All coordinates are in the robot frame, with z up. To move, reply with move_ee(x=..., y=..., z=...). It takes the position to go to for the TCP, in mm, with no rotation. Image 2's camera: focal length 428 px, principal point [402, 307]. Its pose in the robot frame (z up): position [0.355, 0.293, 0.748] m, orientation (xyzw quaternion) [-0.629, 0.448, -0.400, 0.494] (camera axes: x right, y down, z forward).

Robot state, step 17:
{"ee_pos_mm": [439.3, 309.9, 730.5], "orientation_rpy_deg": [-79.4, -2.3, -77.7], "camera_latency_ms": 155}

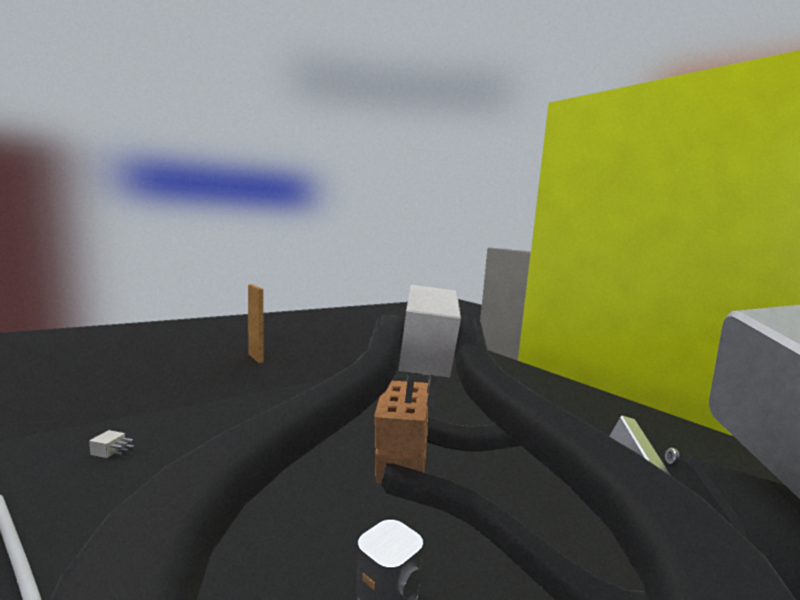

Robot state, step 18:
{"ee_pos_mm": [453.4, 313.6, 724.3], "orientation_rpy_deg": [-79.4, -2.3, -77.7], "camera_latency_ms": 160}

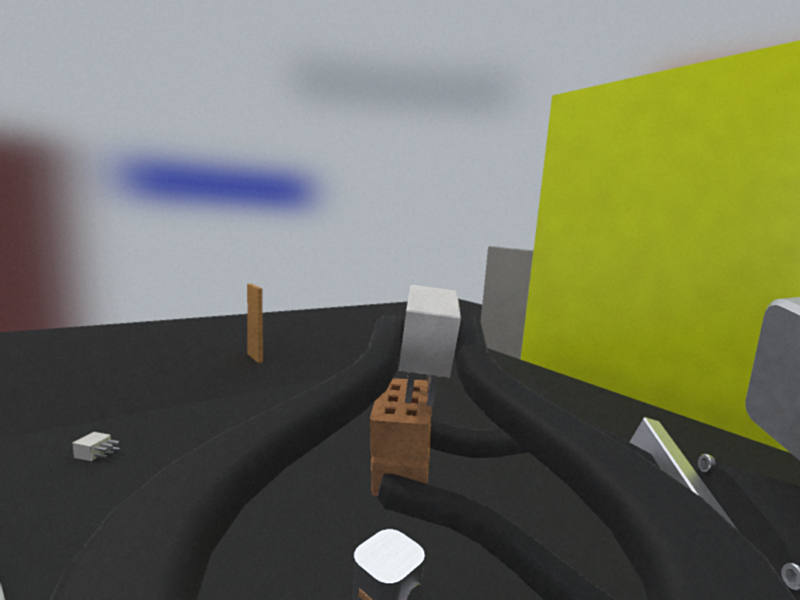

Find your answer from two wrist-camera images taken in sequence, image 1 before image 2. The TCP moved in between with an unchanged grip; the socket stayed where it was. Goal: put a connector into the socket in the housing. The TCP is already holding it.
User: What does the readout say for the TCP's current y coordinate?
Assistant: 313.6 mm
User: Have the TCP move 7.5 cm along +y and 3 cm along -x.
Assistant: move_ee(x=423.4, y=388.6, z=724.3)
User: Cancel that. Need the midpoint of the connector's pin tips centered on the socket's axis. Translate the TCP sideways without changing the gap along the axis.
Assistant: move_ee(x=452.4, y=317.4, z=724.1)
